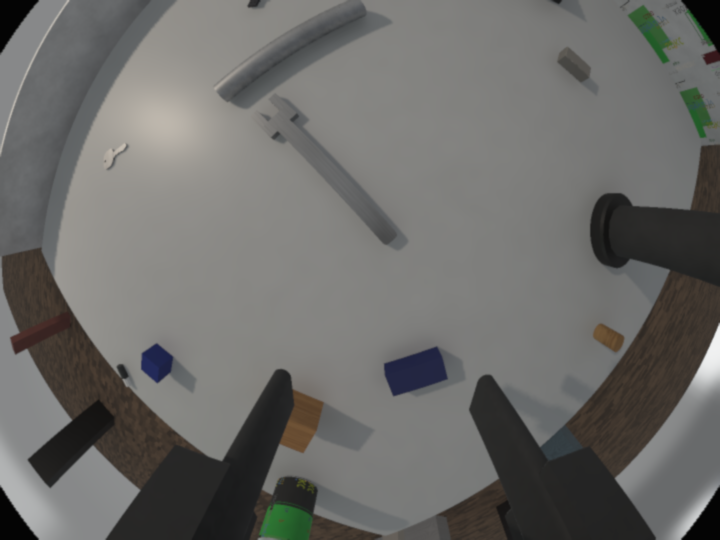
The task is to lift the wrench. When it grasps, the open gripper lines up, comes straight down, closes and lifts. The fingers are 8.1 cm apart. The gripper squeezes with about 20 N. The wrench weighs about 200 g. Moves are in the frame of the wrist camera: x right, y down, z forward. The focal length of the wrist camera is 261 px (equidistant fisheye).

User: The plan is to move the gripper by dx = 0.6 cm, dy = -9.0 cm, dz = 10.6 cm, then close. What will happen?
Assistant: The fingers miss it, and close on air.
